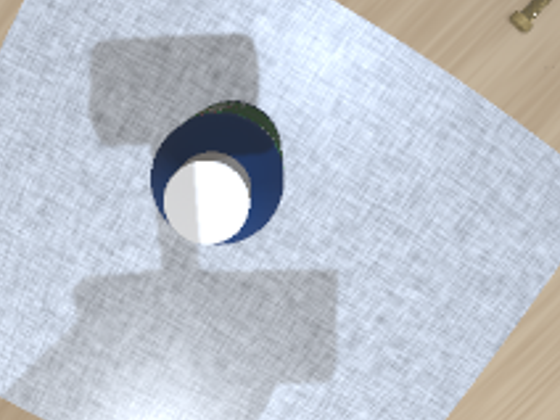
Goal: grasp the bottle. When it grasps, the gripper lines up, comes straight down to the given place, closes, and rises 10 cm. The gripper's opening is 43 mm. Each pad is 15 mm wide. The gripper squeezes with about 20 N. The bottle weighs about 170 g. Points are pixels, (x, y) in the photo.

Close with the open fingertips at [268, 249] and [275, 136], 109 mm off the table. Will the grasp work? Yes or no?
No
